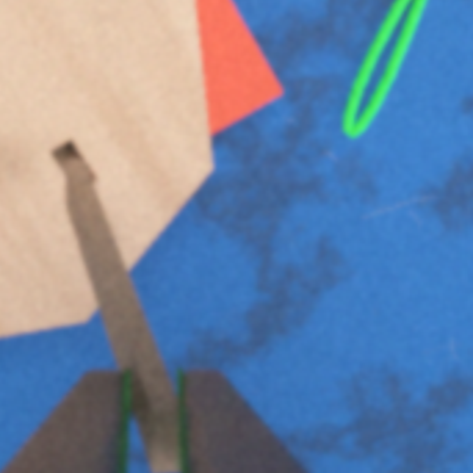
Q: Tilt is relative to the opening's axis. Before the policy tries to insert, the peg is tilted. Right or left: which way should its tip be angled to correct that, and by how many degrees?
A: Right, 4 degrees
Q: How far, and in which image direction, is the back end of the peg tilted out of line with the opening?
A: 4° to the right
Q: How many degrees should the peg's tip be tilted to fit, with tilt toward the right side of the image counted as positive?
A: 4°
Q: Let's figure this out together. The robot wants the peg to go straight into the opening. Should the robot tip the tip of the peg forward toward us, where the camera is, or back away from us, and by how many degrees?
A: Forward toward us, 3 degrees.
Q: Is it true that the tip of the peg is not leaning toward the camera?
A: Yes
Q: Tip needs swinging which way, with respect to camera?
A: Toward the camera.
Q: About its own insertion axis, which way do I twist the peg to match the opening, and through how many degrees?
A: Counterclockwise, through 30 degrees.
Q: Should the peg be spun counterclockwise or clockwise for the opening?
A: Counterclockwise
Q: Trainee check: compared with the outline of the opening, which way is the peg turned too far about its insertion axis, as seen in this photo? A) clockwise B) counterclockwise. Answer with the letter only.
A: A
